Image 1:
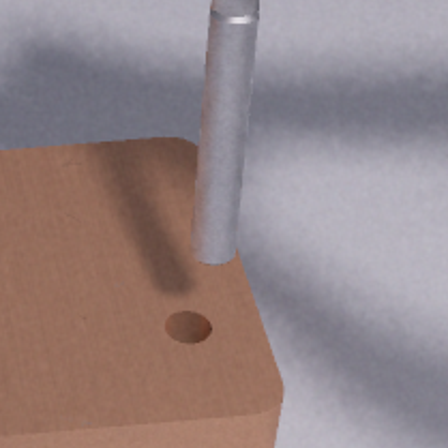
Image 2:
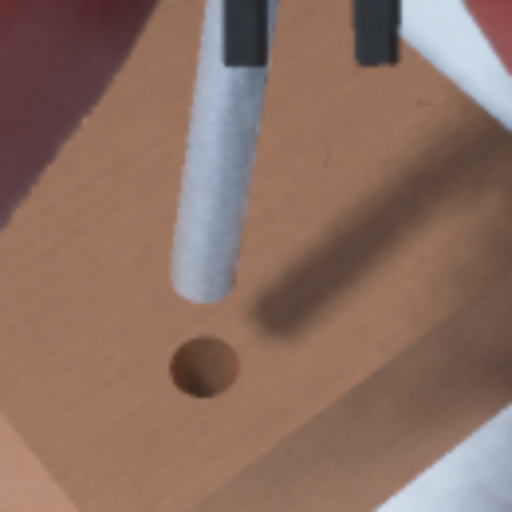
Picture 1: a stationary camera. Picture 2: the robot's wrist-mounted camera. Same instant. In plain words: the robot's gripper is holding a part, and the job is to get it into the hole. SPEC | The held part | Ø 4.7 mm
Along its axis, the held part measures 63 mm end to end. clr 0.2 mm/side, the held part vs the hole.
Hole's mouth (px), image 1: x=188, y=327
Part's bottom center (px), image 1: x=212, y=255
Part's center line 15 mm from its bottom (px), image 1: x=223, y=131
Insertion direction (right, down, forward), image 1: [0.04, 0.72, 0.69]
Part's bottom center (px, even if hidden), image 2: x=202, y=281
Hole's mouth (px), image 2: x=204, y=366
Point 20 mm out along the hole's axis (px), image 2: x=200, y=176
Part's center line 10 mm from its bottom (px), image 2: x=217, y=173
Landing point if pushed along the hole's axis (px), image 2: x=204, y=387
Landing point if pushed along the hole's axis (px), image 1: x=202, y=332
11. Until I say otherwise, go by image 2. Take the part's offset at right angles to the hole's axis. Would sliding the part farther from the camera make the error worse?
No
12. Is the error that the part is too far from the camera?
No
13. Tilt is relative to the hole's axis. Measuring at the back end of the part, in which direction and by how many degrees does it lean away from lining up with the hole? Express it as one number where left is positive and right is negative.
-7°
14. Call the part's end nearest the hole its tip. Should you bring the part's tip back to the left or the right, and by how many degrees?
The right, 7°
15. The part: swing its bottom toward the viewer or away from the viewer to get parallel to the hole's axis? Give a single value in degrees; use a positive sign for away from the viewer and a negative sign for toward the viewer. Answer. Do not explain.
4
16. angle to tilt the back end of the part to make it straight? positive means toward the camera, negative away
+4°
